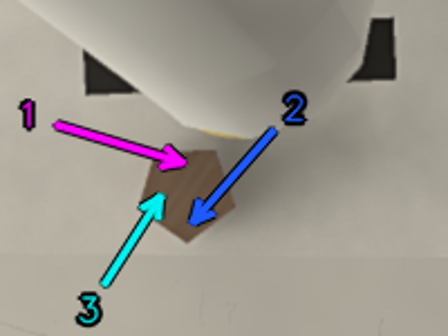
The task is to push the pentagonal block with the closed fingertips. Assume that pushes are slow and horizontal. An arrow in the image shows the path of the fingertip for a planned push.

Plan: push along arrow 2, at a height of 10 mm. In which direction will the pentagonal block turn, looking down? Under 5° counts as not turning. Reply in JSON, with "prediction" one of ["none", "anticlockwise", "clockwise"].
{"prediction": "clockwise"}
